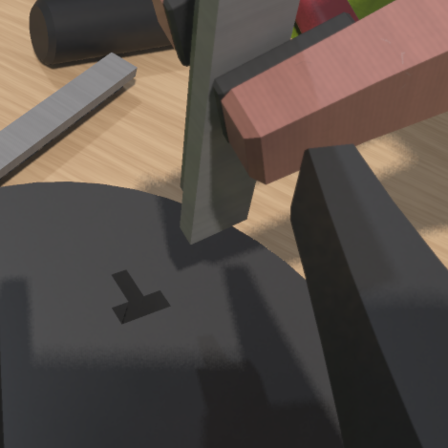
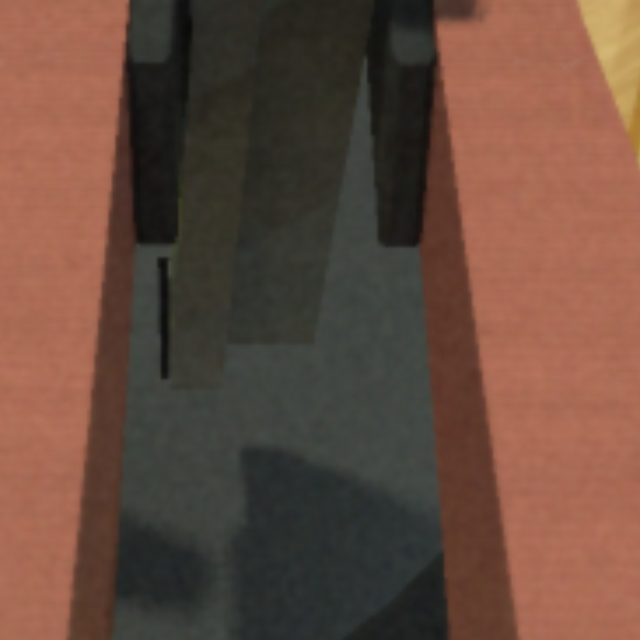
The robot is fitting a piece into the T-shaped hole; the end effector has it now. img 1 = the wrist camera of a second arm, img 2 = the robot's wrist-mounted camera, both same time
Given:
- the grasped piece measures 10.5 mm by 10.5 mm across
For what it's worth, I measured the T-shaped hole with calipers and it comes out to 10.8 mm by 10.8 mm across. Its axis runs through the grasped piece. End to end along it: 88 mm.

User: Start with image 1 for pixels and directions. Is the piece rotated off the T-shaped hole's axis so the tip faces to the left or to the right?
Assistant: Right
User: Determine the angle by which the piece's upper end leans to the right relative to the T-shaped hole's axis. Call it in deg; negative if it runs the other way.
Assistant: -6
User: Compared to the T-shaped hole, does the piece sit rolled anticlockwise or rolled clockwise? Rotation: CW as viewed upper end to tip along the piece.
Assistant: Clockwise
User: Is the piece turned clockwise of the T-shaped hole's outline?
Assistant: Yes.
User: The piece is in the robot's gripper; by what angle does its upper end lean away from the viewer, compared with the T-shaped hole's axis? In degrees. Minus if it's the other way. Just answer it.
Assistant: -16
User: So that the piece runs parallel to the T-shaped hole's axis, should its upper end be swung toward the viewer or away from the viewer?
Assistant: Away
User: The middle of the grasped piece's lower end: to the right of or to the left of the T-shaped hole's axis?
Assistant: Right
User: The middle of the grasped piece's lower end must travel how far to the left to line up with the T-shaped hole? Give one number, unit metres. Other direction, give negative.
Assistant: 0.0071
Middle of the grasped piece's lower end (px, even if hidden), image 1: [203, 208]
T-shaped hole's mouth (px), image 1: [132, 293]
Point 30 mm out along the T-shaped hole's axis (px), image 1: [164, 186]
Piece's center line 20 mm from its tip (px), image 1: [212, 142]
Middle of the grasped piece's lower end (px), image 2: [240, 328]
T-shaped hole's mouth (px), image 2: [221, 317]
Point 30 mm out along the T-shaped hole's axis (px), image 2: [291, 219]
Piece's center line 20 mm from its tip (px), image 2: [257, 179]
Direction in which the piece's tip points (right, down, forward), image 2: [-0.05, 0.62, 0.79]
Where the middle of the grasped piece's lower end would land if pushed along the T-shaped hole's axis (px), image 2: [187, 397]
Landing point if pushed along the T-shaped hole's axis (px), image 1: [171, 294]
